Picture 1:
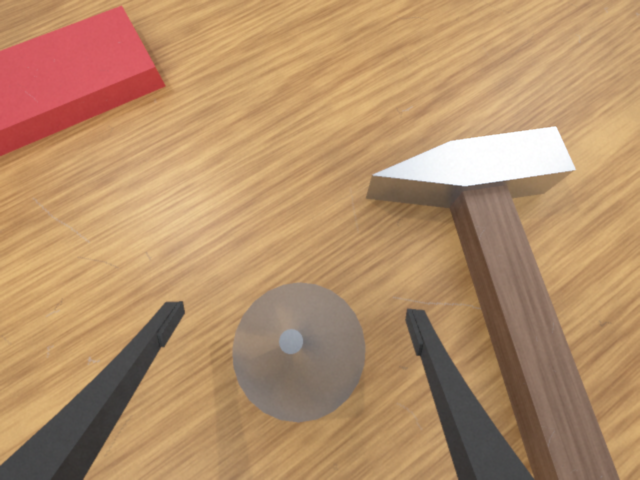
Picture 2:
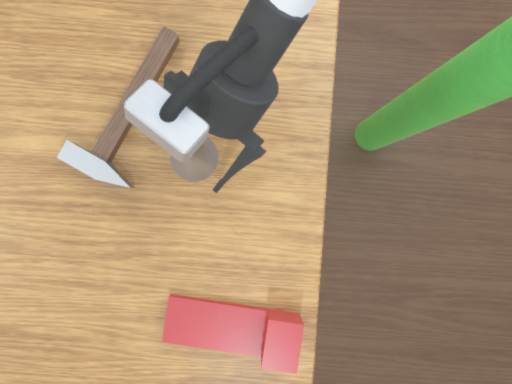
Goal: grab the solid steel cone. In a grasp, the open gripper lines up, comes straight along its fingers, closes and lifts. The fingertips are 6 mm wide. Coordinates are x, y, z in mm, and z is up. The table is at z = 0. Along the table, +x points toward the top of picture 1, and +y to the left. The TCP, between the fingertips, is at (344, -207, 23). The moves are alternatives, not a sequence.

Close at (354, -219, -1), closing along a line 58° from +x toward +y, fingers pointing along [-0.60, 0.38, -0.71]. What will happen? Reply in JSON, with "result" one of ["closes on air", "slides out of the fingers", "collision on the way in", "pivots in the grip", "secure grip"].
{"result": "collision on the way in"}

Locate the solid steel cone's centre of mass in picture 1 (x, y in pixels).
(297, 346)

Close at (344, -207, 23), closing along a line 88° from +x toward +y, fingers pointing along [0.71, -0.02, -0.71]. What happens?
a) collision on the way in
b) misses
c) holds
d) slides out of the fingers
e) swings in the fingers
d

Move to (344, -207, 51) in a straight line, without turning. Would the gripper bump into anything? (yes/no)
no

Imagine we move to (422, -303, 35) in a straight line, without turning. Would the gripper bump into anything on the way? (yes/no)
no

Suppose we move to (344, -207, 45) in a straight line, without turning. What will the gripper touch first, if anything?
Nothing
